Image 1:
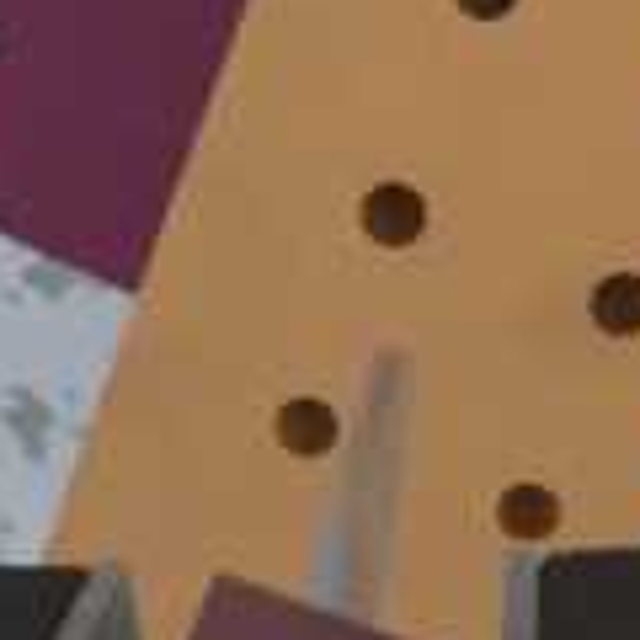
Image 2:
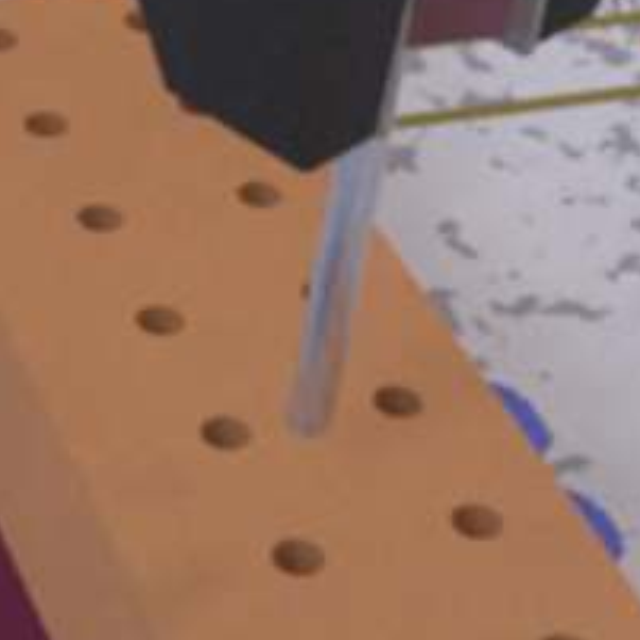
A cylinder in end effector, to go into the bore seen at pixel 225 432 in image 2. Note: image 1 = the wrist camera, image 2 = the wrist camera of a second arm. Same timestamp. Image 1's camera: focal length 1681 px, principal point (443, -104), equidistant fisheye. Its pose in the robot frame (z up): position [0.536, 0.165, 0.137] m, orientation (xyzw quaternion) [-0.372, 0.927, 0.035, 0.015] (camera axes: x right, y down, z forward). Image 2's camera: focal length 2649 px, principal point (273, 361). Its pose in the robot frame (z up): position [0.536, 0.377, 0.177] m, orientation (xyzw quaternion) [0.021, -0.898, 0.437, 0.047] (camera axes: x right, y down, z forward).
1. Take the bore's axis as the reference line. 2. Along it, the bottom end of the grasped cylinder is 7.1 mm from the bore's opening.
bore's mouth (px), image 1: (393, 215)
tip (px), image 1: (391, 374)
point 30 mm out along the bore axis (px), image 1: (346, 352)
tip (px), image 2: (308, 422)
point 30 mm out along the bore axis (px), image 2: (258, 156)
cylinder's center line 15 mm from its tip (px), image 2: (334, 287)
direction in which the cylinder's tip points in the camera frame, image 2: [-0.14, 0.76, 0.63]
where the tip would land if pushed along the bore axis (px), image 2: (299, 484)
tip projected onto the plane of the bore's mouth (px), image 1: (400, 340)

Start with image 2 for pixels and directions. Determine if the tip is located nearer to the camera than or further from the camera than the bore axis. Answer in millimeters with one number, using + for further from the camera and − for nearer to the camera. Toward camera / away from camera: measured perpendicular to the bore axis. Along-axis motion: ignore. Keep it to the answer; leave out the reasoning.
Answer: -5.8

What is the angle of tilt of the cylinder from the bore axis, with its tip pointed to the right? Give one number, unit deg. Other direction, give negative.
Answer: -2

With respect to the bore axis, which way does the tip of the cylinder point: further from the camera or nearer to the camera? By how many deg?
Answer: 1° further
